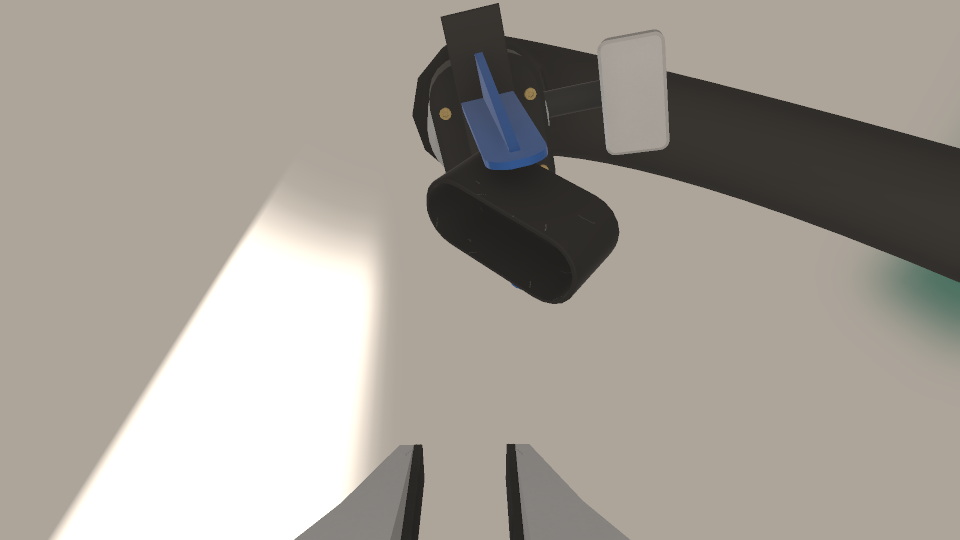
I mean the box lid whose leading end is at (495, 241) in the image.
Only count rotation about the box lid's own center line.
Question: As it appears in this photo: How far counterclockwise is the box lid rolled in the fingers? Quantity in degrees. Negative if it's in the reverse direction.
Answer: -26

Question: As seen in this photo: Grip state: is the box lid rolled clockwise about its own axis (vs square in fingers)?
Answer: Yes

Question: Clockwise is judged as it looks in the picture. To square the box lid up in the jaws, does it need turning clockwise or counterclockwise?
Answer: Counterclockwise

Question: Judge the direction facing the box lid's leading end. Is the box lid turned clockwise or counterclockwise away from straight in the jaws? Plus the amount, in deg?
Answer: Clockwise, 26°
